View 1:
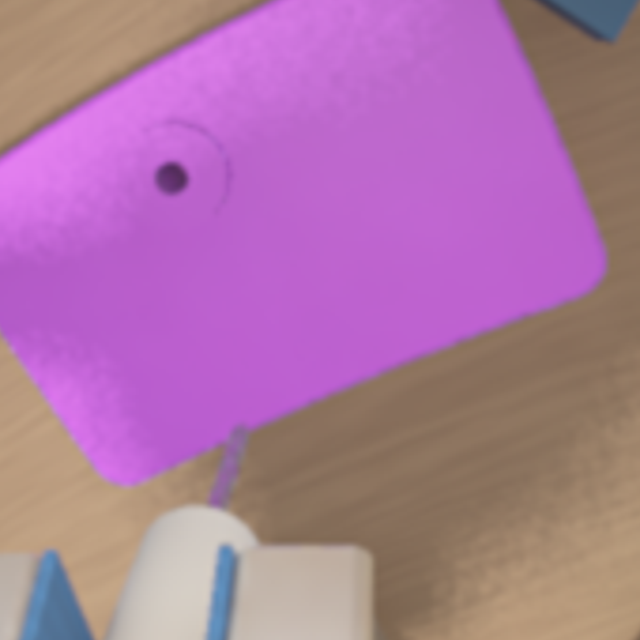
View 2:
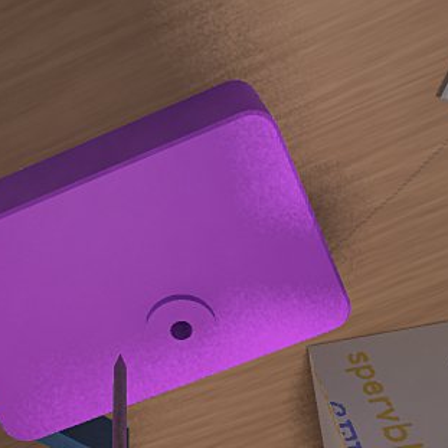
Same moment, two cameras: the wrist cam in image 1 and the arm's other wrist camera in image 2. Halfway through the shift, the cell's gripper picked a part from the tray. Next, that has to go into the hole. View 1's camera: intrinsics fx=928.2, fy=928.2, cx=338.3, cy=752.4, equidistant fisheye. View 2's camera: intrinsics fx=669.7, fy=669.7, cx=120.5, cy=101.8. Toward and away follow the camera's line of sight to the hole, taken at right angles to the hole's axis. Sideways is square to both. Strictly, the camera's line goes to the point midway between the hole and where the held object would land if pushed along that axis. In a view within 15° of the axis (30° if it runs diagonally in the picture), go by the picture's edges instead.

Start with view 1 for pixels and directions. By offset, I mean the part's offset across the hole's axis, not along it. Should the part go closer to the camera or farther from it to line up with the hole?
Closer
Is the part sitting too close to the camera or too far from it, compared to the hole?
Too far
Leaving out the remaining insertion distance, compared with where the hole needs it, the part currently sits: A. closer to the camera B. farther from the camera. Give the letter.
B
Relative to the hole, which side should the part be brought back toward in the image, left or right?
Left
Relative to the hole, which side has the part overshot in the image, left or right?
Right
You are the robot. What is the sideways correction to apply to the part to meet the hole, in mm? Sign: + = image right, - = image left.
-22.6 mm
